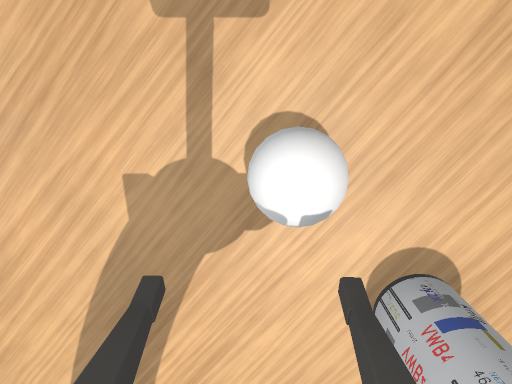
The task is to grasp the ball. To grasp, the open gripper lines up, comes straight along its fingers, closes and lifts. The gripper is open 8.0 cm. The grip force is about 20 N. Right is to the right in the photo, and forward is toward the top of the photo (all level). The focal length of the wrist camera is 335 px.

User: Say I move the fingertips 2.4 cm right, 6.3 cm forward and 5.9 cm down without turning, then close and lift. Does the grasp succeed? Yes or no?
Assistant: No

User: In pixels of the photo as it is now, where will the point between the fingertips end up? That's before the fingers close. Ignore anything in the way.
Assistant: [296, 134]
